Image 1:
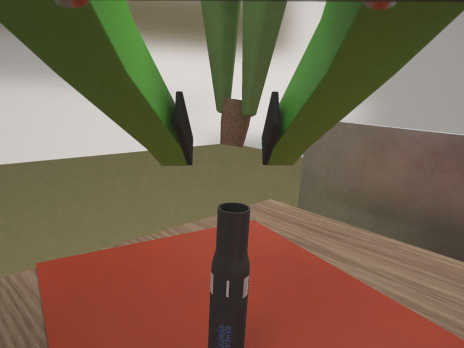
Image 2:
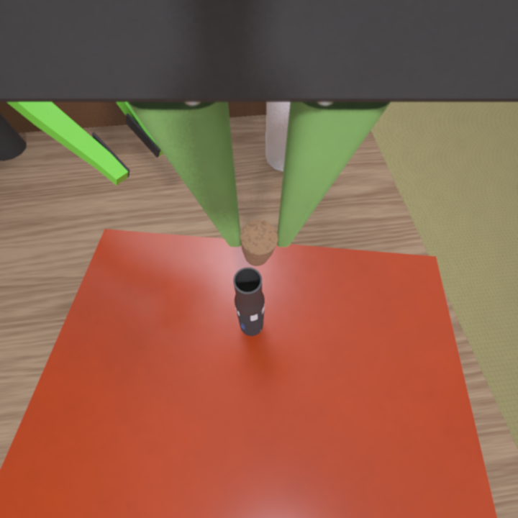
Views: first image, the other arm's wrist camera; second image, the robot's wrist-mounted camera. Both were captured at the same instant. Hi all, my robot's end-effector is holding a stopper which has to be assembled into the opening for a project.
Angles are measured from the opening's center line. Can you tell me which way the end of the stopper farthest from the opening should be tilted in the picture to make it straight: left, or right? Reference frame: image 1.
Left

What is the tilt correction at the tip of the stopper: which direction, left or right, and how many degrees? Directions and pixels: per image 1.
Right, 5.6°

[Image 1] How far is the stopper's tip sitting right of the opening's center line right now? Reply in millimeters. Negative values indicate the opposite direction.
-4.2

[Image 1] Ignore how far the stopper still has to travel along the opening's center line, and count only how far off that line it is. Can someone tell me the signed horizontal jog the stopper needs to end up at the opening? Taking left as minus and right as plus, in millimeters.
+4.2 mm

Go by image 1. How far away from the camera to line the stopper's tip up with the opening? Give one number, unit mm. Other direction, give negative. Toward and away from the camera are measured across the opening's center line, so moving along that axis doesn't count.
-6.3

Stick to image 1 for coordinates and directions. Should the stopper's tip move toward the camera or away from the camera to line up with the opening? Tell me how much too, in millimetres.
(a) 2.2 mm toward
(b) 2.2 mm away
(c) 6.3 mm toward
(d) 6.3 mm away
c

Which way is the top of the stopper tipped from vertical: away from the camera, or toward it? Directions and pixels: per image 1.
away

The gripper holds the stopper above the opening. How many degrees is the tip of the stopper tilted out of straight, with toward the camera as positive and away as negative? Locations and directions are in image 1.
+8.9°
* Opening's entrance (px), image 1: [234, 207]
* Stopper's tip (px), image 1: [231, 145]
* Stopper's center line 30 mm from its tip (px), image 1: [238, 102]
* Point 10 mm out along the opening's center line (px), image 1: [234, 194]
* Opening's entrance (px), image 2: [247, 280]
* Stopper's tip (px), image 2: [256, 254]
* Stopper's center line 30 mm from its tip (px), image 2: [259, 237]
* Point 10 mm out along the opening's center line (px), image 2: [247, 275]
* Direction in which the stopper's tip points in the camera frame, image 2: [-0.06, 0.31, 0.95]
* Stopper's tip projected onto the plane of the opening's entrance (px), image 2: [257, 280]
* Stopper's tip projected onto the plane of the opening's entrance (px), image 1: [228, 204]
